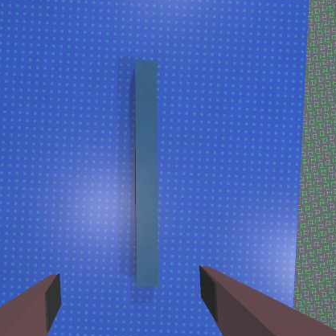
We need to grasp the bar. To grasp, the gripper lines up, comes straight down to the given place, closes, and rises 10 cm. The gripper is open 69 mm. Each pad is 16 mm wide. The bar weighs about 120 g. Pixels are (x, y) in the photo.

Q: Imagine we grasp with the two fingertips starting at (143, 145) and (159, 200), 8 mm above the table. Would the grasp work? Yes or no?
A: No
